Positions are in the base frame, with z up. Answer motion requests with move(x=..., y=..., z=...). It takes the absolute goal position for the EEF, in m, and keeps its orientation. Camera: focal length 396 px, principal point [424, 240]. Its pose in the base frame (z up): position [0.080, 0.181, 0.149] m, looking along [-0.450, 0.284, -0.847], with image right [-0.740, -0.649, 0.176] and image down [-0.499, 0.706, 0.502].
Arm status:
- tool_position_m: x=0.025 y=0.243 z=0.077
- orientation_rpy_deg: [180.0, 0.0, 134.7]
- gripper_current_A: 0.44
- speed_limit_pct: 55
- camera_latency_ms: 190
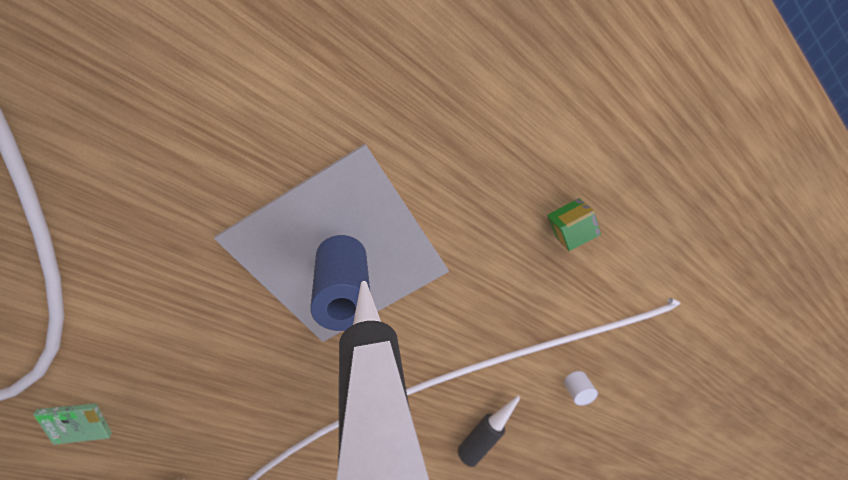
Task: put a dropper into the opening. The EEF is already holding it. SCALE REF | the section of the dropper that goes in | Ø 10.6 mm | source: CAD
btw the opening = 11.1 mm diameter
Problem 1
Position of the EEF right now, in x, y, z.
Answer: x=0.025 y=0.243 z=0.077

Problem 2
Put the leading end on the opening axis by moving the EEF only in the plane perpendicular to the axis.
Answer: move(x=0.020, y=0.263, z=0.077)
